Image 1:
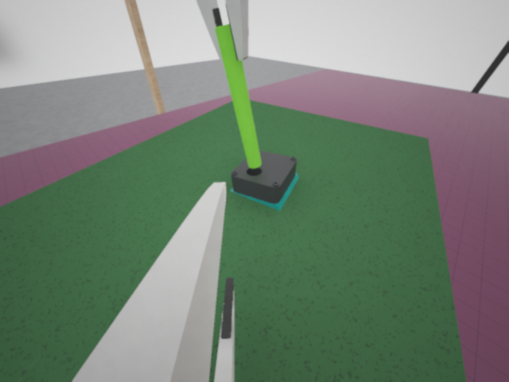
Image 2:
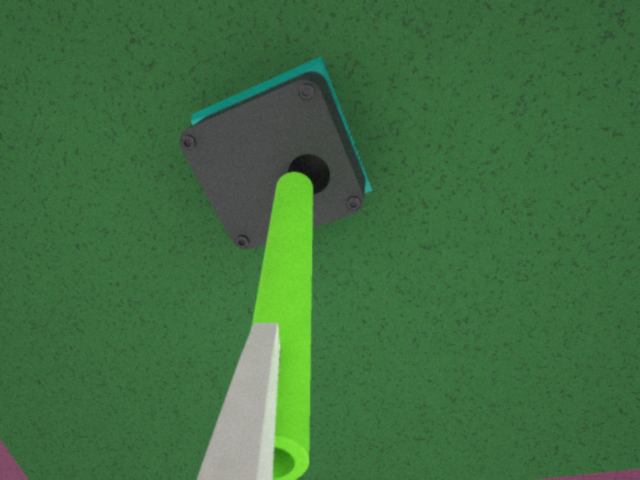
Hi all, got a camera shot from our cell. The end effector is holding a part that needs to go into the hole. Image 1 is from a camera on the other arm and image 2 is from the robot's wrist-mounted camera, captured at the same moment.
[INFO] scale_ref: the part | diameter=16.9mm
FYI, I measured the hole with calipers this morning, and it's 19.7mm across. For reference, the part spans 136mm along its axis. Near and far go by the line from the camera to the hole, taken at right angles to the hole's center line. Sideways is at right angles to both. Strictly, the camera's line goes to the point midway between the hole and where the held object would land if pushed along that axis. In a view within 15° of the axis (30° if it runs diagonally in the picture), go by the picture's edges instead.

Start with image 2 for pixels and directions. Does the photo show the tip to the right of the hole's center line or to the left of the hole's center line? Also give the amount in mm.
Left, 3.3 mm
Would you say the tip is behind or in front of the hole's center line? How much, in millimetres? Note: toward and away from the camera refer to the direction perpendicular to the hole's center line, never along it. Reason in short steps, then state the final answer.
Image 2: tip at (294, 189), hole at (308, 174)
Image 1: tip at (254, 164), hole at (254, 171)
Let g be the gap along the axis, d the offset away from image 2's camera, and s the offset to the right in image 2
s ≈ -3.3 mm
In image 2 it looks 8.6 mm out along the axis: 0.36 g + 0.93 d + 0.02 s = 8.6
In image 1 it looks 8.8 mm out along the axis: 0.83 g + 0.54 d - 0.14 s = 8.8
Solving: g = 5.3 mm, d = 7.3 mm
Final answer: Behind, 7.3 mm
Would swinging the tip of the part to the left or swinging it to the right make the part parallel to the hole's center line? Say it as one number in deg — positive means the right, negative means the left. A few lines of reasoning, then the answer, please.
Tip at (294, 189)
50 mm back along its center line: (289, 246)
If it were straight, that would be at (271, 238)
The difference has a component of 19.3 px to the right
At about 2.74 px/mm, that's 19.3 / 2.74 = 7.0 mm
Its tail end leans asin(7.0 / 50) = 8° that way, so its tip points to the left
Final answer: 8
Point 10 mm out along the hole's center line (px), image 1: (253, 164)
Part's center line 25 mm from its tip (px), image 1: (251, 146)
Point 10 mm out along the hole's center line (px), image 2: (305, 182)
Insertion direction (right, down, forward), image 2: [0.12, -0.46, 0.88]
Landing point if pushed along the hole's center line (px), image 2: (296, 185)
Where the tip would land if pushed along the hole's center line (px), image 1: (255, 167)
